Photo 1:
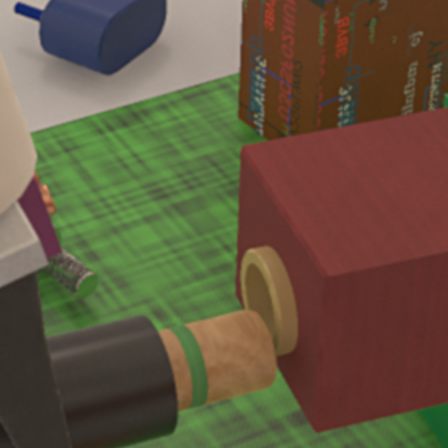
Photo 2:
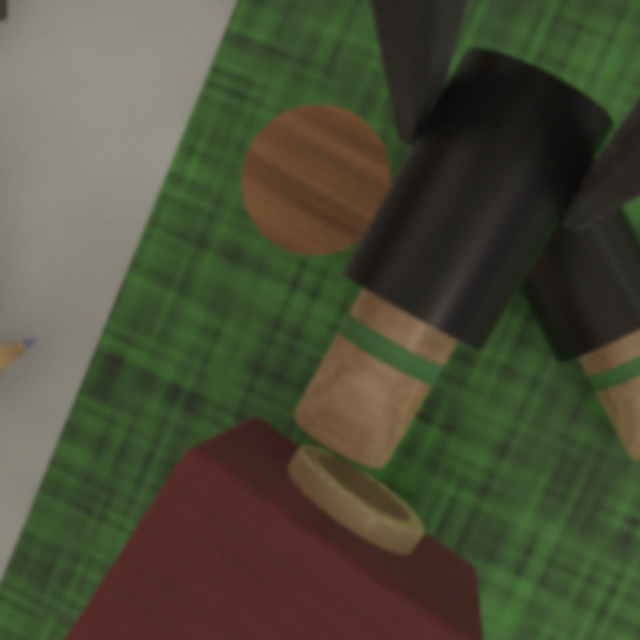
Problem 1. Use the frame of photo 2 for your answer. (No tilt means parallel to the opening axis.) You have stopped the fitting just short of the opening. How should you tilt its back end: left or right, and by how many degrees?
Right, 4°

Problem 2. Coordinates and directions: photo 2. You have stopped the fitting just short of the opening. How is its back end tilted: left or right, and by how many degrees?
Left, 4°

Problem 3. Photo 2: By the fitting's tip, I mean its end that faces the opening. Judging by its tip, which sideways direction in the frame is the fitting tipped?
Right

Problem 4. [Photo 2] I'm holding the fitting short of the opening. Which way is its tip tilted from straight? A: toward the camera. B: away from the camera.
B

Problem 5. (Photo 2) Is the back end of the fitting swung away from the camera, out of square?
No

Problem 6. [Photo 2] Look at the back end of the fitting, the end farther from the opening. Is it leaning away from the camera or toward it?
Toward it

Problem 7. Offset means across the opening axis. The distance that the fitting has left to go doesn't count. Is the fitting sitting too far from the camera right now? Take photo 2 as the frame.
Yes

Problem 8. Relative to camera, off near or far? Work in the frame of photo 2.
Far

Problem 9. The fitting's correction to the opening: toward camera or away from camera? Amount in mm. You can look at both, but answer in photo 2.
Toward camera, 5.7 mm.

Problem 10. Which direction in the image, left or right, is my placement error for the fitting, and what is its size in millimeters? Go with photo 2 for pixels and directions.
Left, 7.3 mm

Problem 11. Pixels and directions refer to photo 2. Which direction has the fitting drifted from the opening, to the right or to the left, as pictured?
It has drifted to the left.

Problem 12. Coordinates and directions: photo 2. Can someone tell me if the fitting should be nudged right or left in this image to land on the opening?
It should be nudged right.
